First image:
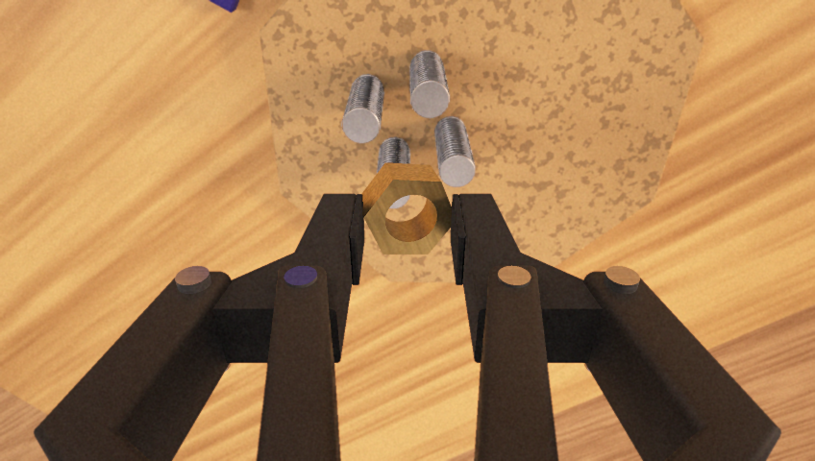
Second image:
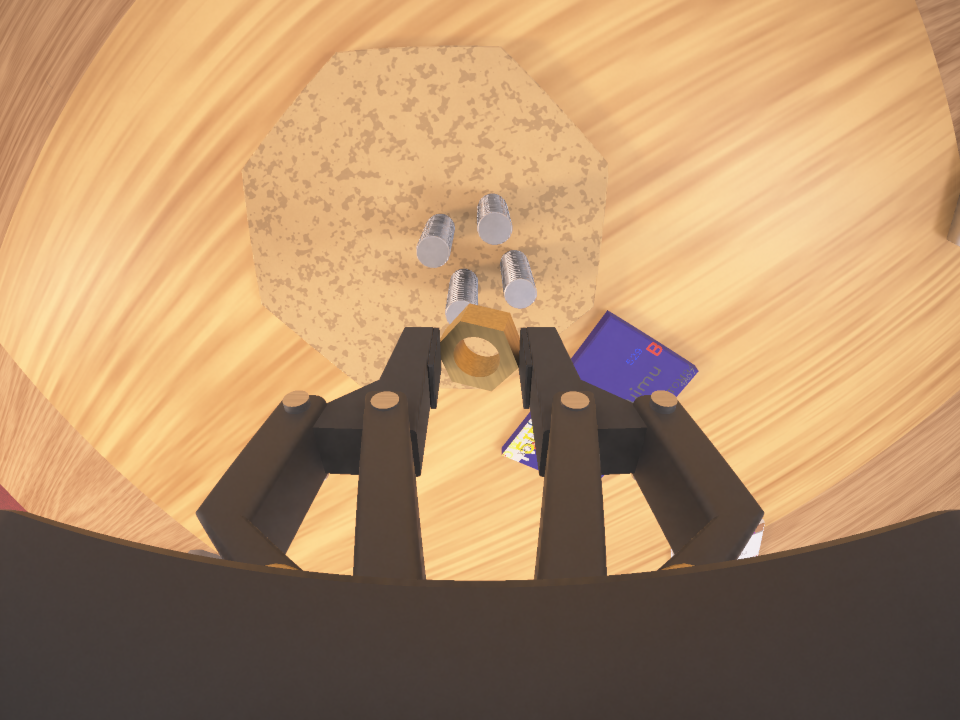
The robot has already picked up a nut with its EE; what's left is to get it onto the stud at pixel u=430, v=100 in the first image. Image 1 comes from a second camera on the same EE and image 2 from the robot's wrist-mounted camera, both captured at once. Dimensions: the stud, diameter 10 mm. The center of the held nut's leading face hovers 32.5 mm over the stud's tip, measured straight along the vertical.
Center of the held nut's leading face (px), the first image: [402, 199]
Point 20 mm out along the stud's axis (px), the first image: [433, 131]
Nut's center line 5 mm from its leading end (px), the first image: [407, 210]
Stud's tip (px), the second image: [461, 315]
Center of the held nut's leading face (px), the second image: [484, 337]
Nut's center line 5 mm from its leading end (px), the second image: [479, 349]
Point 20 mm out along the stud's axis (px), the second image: [458, 347]
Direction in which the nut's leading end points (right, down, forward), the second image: [0.21, -0.54, 0.81]
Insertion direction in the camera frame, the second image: [0.00, -0.51, 0.86]
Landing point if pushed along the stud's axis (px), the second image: [483, 285]
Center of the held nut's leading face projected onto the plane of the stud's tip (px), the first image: [403, 136]

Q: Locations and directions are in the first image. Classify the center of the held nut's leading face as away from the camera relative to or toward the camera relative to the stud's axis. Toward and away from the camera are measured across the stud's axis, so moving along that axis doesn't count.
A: Away

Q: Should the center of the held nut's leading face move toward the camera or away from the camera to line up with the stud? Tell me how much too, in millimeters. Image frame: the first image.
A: 9.4 mm toward

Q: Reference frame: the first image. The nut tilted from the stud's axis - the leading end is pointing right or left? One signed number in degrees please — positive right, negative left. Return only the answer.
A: -12

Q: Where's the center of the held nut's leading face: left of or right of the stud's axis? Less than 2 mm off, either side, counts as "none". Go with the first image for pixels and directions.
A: Left

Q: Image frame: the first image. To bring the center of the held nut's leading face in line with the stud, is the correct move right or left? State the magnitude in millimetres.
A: 7.1 mm right

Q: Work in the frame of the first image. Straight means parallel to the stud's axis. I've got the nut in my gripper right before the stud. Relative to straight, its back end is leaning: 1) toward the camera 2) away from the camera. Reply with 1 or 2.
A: 1

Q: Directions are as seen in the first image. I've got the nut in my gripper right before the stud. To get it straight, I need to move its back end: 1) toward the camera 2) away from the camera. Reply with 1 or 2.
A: 2
